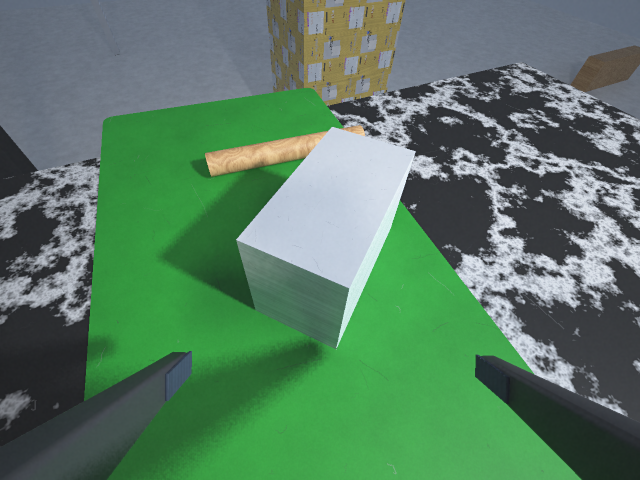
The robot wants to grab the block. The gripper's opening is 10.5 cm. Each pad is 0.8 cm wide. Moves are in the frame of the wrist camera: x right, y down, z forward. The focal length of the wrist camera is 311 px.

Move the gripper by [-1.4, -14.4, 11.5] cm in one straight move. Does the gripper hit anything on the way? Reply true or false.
true

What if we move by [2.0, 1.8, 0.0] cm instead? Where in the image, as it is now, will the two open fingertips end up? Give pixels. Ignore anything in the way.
[246, 411] and [527, 413]

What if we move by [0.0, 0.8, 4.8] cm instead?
[230, 340] and [429, 343]

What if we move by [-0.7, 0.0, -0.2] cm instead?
[172, 363] and [459, 367]
